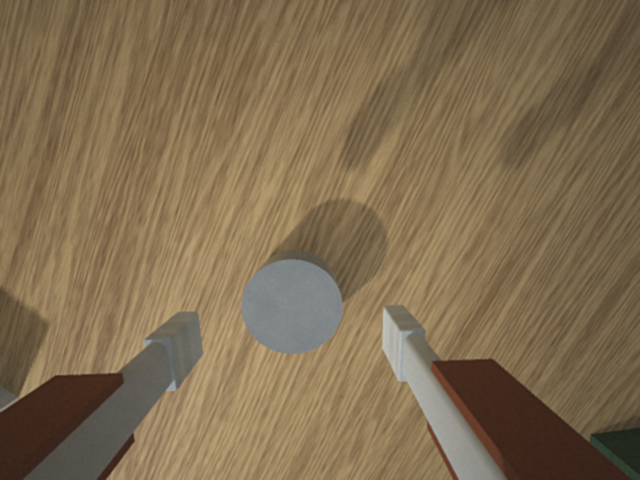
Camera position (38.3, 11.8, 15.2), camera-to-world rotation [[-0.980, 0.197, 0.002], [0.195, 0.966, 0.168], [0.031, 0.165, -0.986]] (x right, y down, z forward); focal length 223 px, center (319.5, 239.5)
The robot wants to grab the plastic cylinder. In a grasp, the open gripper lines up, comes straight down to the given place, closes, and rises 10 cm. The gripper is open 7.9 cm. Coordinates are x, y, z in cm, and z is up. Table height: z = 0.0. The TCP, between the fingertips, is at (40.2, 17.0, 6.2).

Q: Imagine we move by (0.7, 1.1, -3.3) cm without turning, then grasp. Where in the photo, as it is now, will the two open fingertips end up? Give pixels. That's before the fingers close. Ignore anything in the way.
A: (222, 319) and (356, 315)

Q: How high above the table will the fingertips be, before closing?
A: 2.9 cm

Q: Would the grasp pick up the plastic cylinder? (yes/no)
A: no

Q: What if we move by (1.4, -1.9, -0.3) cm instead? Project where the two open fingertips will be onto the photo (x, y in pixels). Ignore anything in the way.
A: (160, 296) and (343, 291)
